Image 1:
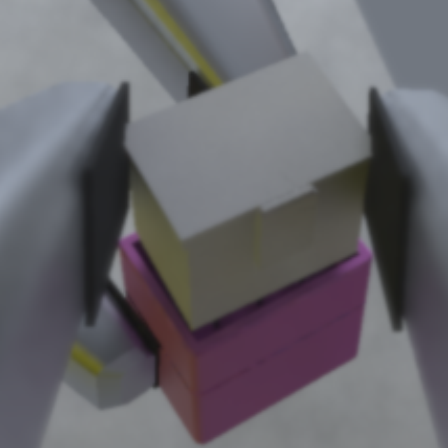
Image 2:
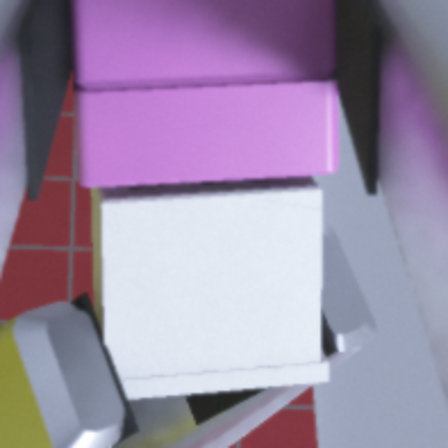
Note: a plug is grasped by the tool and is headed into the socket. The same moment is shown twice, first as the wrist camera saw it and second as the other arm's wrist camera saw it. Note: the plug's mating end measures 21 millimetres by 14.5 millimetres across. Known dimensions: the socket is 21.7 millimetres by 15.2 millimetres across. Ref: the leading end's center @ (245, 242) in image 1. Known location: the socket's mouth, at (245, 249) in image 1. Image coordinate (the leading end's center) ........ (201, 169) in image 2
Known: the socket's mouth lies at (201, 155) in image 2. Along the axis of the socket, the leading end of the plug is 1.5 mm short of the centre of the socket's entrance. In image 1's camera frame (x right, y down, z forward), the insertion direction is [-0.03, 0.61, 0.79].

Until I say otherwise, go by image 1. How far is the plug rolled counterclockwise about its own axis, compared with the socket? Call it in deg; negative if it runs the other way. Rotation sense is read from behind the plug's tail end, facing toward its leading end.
-3
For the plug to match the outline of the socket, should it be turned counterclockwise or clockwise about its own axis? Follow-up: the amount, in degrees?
counterclockwise, 3°
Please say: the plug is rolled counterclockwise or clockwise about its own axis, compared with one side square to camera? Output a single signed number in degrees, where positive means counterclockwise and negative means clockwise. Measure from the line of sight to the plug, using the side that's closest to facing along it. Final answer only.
29
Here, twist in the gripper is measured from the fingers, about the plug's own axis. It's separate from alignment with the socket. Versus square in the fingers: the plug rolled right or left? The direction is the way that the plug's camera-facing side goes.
right
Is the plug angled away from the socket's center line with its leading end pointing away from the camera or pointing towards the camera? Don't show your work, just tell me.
away
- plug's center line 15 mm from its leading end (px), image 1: (247, 167)
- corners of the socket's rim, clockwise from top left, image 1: (130, 243), (288, 165), (360, 254), (197, 342)
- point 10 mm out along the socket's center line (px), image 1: (245, 198)
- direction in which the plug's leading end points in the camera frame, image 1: [-0.04, 0.59, 0.81]
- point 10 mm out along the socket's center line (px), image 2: (203, 252)
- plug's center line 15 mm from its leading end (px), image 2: (202, 312)
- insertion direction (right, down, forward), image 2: [-0.02, -0.99, -0.14]
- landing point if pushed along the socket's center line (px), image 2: (201, 155)
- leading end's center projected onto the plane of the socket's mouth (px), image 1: (245, 249)
